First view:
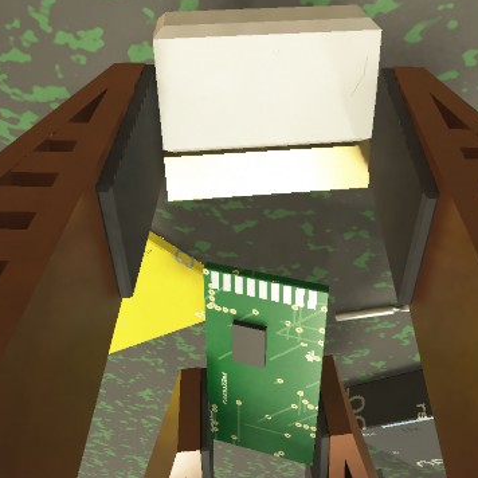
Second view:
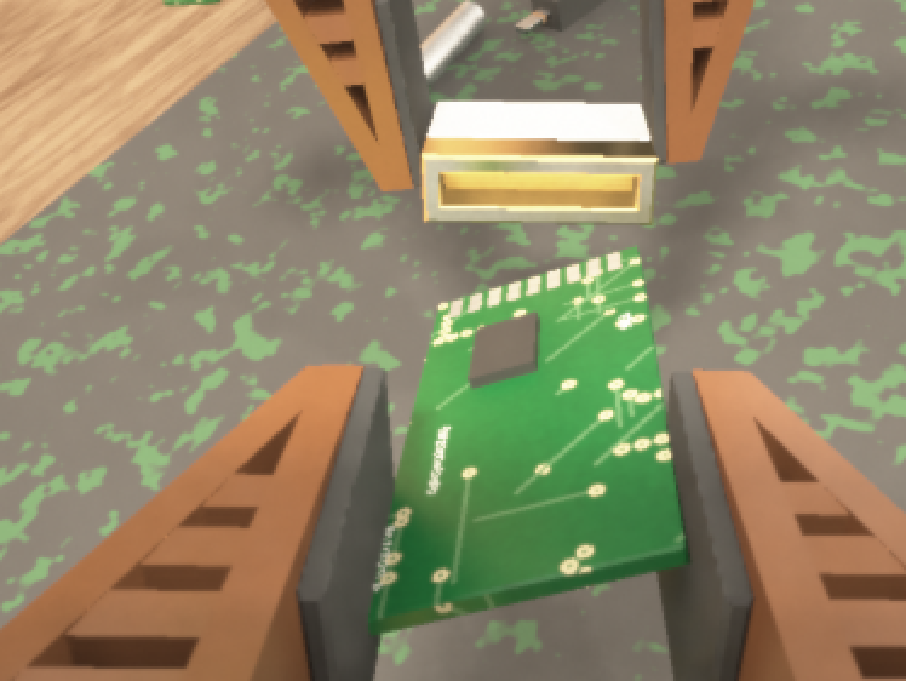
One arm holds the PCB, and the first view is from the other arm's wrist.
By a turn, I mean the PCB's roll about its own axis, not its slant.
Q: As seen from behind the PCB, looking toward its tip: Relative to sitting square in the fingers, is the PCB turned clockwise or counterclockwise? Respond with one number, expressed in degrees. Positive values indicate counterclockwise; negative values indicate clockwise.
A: 20
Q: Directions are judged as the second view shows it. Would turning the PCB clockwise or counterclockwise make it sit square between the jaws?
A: Clockwise
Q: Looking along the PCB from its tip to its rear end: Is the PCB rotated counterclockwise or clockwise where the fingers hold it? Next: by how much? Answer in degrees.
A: Clockwise, 20°
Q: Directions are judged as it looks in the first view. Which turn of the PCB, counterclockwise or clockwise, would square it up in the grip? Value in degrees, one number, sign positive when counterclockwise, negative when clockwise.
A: 20
